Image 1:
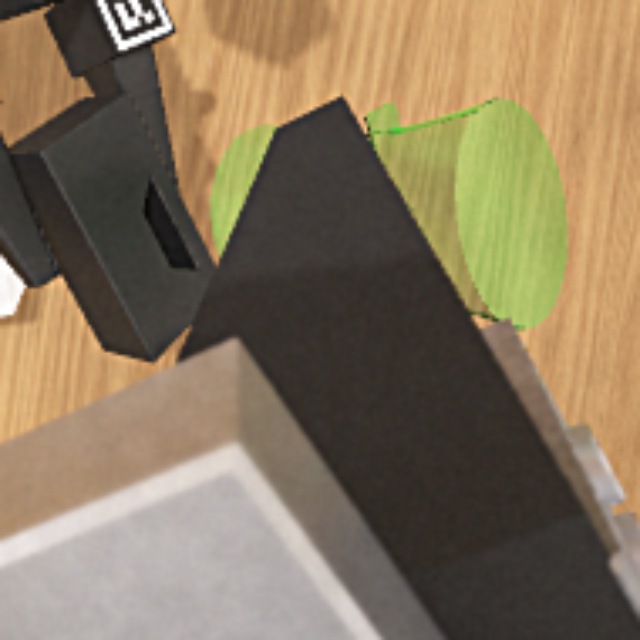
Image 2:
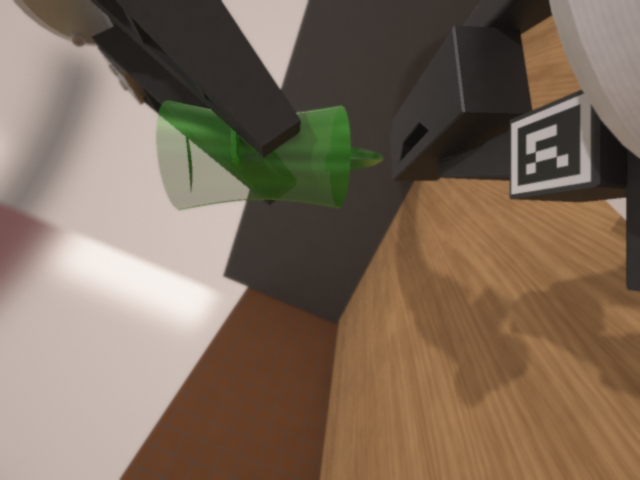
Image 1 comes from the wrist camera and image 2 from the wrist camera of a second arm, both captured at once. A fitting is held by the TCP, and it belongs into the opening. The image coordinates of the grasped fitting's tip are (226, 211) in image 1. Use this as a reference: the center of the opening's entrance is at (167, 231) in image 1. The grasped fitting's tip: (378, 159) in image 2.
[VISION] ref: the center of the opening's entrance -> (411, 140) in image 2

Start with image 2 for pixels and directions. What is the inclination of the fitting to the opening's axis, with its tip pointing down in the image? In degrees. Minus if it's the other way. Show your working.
Tip at (378, 159)
50 mm back along its center line: (217, 158)
If it were straight, that would be at (218, 158)
The difference has a component of 0.2 px up in the image
At about 3.45 px/mm, that's 0.2 / 3.45 = 0.1 mm
Its tail end leans asin(0.1 / 50) = 0° that way
Final answer: 0

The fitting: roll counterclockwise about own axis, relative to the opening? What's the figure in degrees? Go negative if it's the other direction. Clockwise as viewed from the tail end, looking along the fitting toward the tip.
-12

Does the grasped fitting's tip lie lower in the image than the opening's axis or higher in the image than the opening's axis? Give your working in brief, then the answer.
Tip at (378, 159), opening at (411, 140)
Gap along the axis ≈ 11.7 mm
Pushed straight in, it lands at (413, 159)
Its miss has a component of 19.3 px down in the image
Scale that way ≈ 3.19 px/mm
Offset = 19.3 / 3.19 = 6.1 mm
Final answer: lower

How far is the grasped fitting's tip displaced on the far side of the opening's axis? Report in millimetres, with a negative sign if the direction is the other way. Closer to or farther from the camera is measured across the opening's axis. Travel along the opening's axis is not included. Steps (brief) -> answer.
Image 2: tip at (378, 159), opening at (411, 140)
Image 1: tip at (226, 211), opening at (167, 231)
Let g be the gap along the axis, d the offset away from image 2's camera, and s the offset downward in image 2
s ≈ 6.1 mm
In image 2 it looks 9.5 mm out along the axis: 0.92 g + 0.39 d - 0.01 s = 9.5
In image 1 it looks -4.5 mm across the axis (down is positive): 0.97 d - 0.23 s = -4.5
Solving: g = 11.7 mm, d = -3.2 mm
Final answer: -3.2
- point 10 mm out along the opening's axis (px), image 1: (199, 233)
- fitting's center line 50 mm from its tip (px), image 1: (446, 210)
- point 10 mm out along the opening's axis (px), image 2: (381, 140)
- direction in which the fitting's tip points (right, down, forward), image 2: [0.99, -0.03, 0.14]
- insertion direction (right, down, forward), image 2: [0.99, -0.02, 0.12]
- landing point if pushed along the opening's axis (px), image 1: (188, 210)
